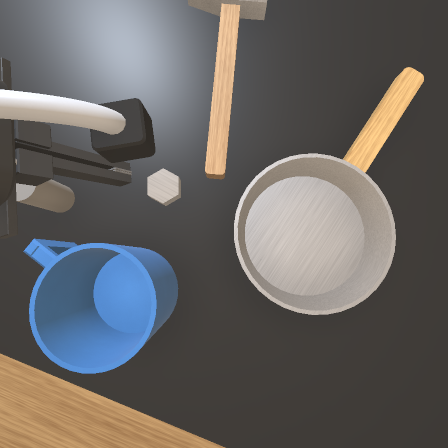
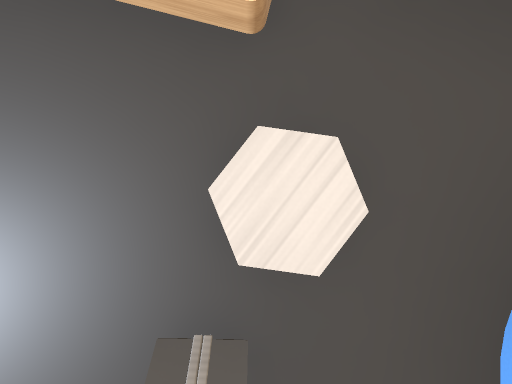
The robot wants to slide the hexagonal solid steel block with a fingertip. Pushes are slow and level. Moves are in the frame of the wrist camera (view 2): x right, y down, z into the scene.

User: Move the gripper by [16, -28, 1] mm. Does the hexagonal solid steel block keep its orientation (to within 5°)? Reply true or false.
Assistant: true
